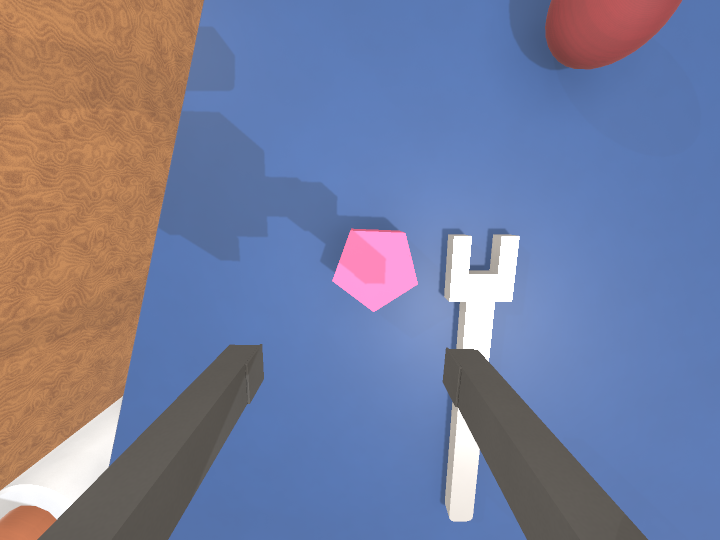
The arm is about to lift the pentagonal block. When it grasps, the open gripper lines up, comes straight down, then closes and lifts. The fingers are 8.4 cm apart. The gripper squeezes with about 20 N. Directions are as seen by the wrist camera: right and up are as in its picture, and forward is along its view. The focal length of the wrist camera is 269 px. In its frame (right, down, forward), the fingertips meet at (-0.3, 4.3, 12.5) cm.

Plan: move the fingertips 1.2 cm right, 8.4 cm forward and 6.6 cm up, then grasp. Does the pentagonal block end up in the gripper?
Yes.
